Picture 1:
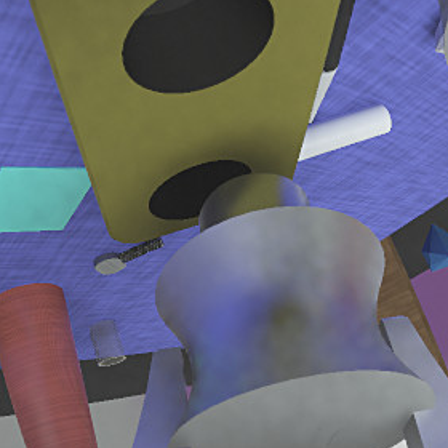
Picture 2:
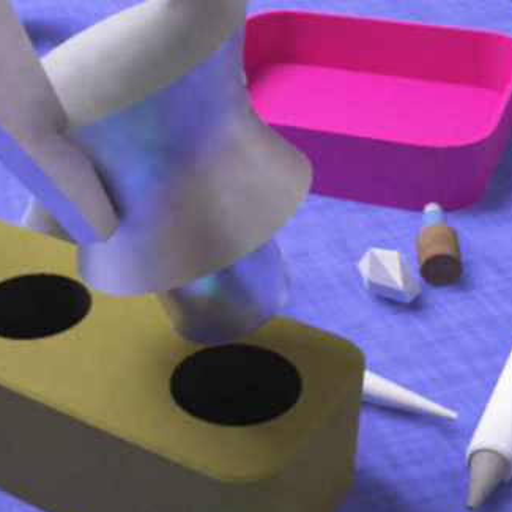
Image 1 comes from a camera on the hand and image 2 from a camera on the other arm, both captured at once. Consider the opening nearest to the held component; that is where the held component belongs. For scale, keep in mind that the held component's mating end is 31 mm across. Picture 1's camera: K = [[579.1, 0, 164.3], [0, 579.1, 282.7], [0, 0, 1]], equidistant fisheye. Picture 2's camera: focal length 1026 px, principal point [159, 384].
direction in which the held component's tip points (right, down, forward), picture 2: [0.40, 0.72, 0.56]
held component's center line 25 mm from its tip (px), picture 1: [271, 284]
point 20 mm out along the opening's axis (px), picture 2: [235, 315]
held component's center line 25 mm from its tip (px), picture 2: [193, 219]
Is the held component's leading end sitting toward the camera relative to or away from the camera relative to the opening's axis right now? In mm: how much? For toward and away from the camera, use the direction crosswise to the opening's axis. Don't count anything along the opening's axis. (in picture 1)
4.8 mm toward
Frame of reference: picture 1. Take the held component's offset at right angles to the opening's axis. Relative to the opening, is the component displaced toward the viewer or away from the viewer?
Toward the viewer
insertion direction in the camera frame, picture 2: [0.04, 0.78, 0.63]
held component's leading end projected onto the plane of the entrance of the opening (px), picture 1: [235, 169]
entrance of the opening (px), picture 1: [200, 191]
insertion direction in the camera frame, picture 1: [-0.30, -0.90, 0.33]
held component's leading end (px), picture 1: [253, 212]
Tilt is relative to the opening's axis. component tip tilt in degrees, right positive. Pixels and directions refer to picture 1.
7.2
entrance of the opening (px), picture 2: [235, 383]
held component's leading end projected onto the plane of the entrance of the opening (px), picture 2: [233, 351]
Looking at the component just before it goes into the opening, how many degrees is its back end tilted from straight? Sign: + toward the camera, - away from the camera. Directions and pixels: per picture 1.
+20.3°
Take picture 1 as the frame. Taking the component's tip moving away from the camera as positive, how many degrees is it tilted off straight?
20.3°
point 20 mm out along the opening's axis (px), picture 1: [223, 251]
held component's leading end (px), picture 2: [233, 303]
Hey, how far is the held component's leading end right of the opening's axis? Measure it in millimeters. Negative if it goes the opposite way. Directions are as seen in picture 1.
+11.8
